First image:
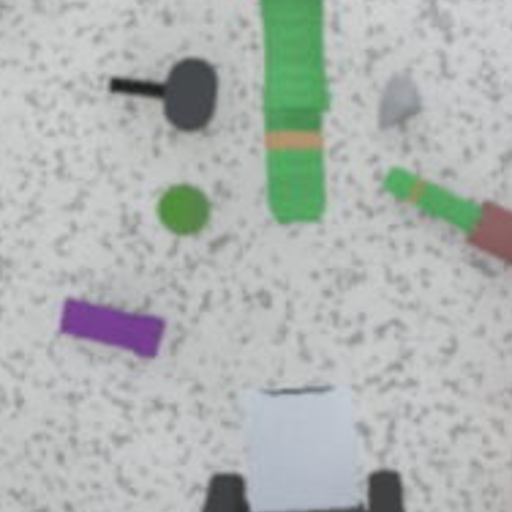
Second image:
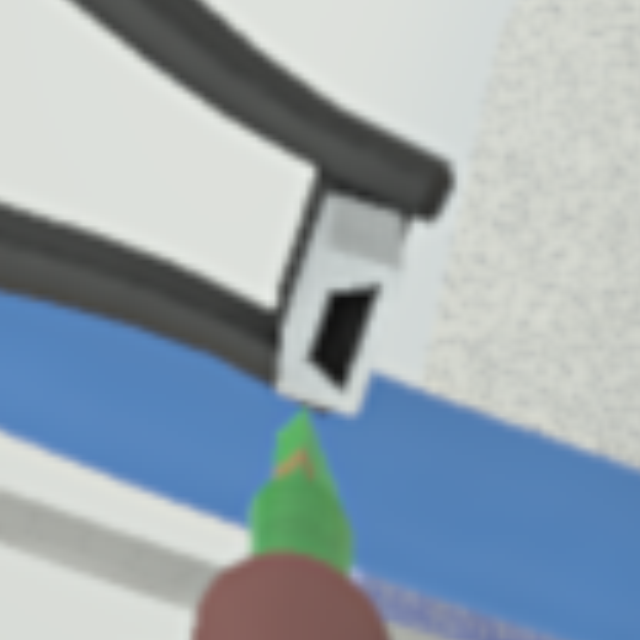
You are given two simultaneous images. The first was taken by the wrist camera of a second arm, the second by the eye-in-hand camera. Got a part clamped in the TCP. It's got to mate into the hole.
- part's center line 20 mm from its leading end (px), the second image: (301, 537)
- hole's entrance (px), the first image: (297, 391)

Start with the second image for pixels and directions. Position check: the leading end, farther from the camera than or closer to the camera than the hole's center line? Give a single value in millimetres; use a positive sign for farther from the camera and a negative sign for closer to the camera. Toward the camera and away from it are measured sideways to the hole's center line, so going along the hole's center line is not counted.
2

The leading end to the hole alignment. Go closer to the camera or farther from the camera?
closer

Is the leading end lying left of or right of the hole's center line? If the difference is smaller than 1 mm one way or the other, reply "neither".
left

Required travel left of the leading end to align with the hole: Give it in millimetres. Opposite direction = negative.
-3
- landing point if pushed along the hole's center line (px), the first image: (311, 392)
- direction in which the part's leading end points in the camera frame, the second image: [-0.01, -0.21, 0.98]
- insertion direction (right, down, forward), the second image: [-0.01, -0.21, 0.98]
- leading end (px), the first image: (302, 223)
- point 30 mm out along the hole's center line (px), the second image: (335, 439)
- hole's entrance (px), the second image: (340, 332)

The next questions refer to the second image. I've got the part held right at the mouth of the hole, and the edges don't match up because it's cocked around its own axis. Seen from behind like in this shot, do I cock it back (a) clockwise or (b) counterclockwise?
a

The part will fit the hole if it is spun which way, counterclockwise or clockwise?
clockwise
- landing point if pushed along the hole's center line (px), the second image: (315, 345)
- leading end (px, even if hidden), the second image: (307, 450)
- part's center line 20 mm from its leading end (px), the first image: (297, 107)
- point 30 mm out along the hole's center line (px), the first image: (288, 220)

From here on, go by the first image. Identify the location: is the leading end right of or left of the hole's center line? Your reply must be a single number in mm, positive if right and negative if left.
2
